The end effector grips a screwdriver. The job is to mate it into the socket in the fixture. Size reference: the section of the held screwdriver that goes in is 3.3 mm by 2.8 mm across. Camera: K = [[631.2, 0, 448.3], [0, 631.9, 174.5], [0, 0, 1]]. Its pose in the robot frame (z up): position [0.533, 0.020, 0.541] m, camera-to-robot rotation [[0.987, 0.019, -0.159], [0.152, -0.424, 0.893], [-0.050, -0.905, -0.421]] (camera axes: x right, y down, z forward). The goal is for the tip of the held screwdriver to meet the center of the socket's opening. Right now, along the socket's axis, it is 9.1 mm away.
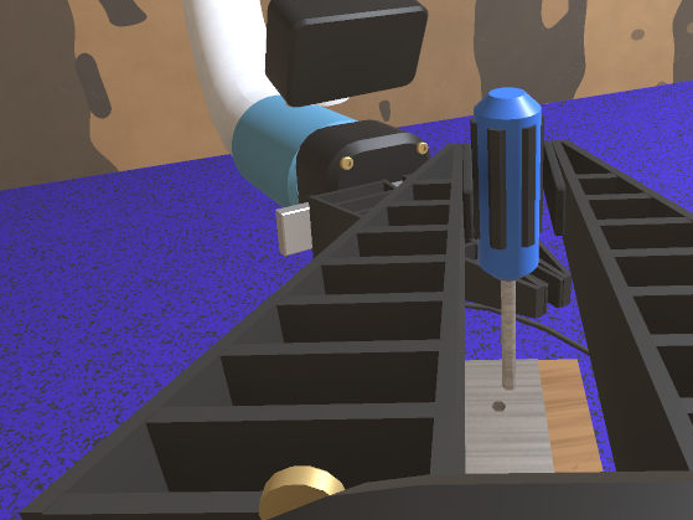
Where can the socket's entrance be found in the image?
(498, 406)

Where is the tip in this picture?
(509, 386)

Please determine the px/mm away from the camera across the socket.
3.0

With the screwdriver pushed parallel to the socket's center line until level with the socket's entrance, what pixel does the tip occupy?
(509, 415)

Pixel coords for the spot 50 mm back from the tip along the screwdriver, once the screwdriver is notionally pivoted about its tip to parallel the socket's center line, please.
(506, 200)

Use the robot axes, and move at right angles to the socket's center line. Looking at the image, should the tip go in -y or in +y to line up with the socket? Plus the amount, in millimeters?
+y, 2.5 mm

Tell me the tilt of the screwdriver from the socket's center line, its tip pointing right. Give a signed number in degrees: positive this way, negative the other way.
0

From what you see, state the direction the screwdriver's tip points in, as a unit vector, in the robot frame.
[0.00, 0.00, -1.00]

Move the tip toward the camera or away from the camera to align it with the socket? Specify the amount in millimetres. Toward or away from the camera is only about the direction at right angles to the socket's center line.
away, 2.7 mm

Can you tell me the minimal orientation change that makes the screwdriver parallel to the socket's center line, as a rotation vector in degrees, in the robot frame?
[0, 0, 0]

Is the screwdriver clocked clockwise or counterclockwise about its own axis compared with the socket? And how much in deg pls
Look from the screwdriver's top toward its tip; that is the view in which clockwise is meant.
Unclear from this view: somewhere between 24° clockwise and 6° counterclockwise. I'd look again from closer, or from another side.

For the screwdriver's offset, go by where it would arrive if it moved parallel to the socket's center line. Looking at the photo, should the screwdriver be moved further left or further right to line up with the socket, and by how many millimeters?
Further left, 2.6 mm

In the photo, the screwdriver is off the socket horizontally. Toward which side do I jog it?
The left side

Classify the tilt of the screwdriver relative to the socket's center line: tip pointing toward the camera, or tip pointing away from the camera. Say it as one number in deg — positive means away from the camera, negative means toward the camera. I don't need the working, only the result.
0

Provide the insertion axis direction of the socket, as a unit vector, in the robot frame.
[0.00, 0.00, -1.00]

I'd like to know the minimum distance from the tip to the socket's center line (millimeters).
3.8 mm

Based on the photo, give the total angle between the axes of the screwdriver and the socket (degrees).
0°
